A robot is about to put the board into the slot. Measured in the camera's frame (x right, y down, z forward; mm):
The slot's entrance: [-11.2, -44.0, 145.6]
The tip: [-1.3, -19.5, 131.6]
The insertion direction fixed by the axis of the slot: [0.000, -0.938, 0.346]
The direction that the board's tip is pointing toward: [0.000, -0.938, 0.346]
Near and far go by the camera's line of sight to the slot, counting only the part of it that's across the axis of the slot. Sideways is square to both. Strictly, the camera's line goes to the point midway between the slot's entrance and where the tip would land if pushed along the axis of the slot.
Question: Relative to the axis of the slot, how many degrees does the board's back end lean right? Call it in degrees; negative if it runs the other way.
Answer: 0

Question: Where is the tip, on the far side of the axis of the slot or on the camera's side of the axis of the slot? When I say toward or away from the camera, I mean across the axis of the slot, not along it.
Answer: Camera's side

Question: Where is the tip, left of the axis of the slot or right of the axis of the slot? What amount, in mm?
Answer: 9.6 mm right
